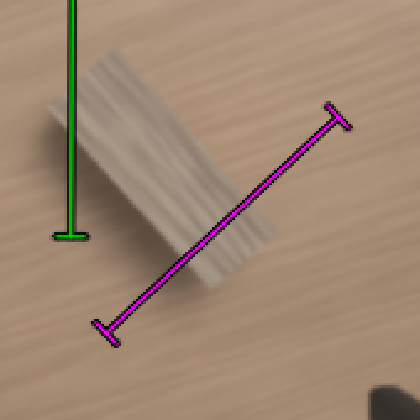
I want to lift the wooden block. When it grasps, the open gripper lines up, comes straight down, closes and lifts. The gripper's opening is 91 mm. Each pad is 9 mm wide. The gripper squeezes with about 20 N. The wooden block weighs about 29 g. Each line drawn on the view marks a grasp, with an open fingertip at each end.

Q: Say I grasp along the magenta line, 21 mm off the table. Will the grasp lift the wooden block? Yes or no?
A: Yes
